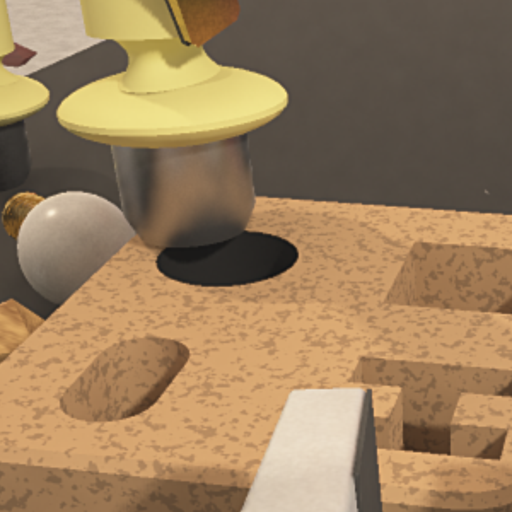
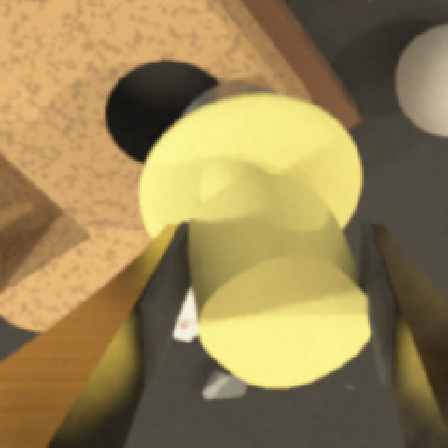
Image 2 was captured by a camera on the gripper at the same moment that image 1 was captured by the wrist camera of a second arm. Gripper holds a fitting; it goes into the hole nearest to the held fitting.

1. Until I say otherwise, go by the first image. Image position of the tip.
(193, 230)
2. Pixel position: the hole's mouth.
(227, 257)
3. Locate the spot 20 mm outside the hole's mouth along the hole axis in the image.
(217, 163)
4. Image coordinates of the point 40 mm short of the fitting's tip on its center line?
(164, 36)
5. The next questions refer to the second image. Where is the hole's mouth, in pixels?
(169, 117)
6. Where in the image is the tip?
(235, 125)
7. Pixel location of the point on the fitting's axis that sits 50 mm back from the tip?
(272, 267)
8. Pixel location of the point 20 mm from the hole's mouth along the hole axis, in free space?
(168, 165)
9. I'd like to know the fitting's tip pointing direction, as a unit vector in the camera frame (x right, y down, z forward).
[-0.20, -0.57, 0.80]
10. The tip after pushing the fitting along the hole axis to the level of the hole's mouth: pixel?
(234, 122)
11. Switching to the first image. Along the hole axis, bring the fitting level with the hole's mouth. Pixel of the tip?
(194, 234)
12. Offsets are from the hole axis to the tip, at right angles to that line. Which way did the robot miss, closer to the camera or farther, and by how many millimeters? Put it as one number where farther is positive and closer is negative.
+14 mm
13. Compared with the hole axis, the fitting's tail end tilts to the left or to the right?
left
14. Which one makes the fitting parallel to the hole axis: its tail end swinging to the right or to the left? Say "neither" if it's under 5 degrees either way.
neither
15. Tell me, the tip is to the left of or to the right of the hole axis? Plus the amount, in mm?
left, 6 mm
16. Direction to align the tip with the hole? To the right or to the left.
right
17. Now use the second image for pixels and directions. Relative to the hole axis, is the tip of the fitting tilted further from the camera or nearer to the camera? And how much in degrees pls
nearer, 1 degree
